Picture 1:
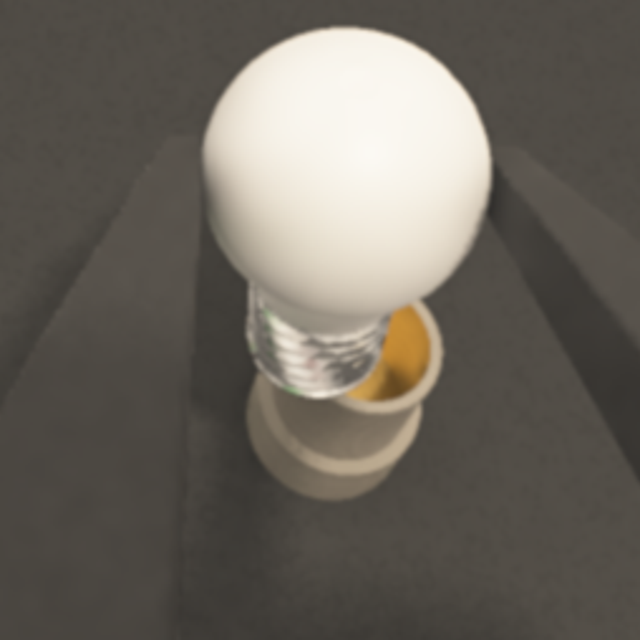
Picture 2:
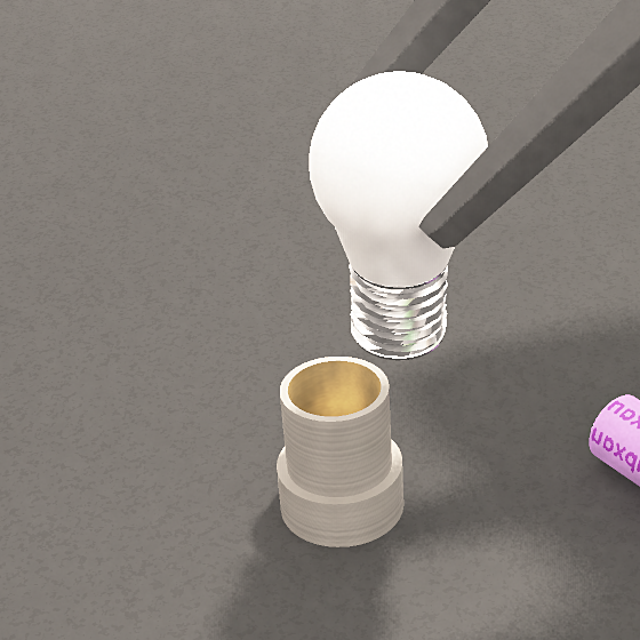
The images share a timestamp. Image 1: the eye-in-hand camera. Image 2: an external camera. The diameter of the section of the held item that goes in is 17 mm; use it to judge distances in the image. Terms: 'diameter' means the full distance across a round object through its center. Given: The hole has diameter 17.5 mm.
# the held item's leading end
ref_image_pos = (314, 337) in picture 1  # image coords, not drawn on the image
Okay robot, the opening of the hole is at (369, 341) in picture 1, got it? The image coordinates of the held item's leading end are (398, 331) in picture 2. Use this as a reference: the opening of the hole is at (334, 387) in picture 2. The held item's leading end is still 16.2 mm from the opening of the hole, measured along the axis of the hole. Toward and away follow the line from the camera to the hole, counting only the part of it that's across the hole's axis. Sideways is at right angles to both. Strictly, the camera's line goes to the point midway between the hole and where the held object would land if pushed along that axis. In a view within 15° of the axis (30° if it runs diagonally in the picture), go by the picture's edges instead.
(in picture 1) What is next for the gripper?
Tilt the held item's upper end 6.9° right, pivoting on its lower end. Shift the held item 6.4 mm right and 12.1 mm to the far side. Then slide it straight in.
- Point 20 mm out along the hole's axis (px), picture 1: (406, 272)
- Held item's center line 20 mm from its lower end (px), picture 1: (329, 252)
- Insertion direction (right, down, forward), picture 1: [-0.15, 0.58, 0.80]
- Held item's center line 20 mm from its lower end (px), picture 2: (398, 240)
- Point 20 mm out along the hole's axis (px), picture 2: (328, 297)
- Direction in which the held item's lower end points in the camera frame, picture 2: [0.03, 0.76, 0.65]
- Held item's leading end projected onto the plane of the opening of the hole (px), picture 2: (401, 404)
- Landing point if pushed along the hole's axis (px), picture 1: (289, 390)
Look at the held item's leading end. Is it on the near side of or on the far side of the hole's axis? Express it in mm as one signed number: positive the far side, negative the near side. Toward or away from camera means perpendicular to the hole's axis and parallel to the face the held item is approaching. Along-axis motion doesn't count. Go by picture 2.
-6.2
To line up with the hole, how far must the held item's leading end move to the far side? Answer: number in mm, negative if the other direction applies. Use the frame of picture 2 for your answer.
6.2
